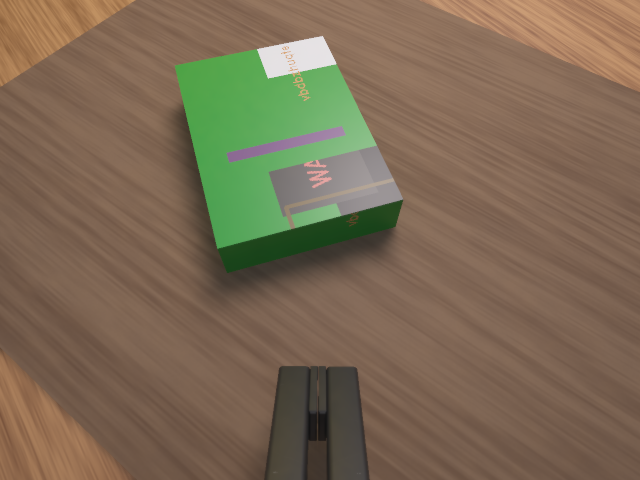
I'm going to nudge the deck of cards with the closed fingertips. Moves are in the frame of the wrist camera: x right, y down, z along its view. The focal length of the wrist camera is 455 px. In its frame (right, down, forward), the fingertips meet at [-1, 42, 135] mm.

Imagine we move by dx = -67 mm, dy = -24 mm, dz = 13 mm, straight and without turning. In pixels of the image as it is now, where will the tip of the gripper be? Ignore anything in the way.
[112, 292]

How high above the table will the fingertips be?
15 mm

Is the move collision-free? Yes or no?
Yes

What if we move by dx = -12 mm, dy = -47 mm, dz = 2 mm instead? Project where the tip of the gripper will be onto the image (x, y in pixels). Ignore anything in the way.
[277, 221]

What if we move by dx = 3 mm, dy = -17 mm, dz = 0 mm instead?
[327, 323]
